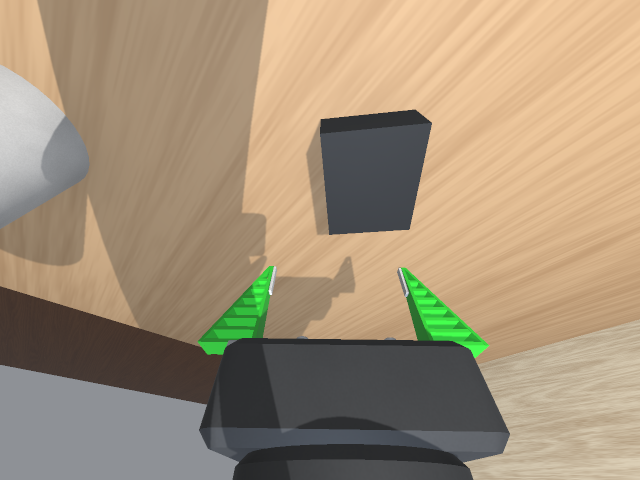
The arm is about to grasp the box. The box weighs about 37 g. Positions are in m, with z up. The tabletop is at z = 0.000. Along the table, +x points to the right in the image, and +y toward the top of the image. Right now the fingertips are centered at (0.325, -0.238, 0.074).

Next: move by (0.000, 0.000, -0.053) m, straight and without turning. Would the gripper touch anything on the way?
Yes.

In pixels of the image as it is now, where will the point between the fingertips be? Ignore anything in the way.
(334, 218)

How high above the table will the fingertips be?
0.021 m

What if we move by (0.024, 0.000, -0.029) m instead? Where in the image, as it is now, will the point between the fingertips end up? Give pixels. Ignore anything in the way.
(368, 238)

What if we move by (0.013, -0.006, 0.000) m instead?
(356, 275)

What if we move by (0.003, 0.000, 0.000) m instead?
(341, 268)
